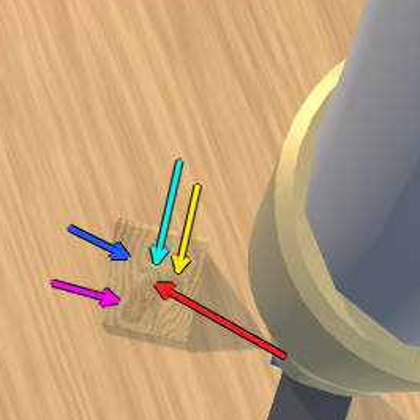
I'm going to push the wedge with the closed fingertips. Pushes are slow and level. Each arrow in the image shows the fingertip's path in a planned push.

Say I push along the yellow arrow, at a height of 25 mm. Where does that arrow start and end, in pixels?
From [197, 186] to [178, 270]

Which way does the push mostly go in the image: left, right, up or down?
down

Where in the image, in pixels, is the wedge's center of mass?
[156, 271]

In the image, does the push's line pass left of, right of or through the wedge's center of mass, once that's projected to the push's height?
Right of it

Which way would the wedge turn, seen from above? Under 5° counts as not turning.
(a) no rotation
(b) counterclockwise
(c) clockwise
c
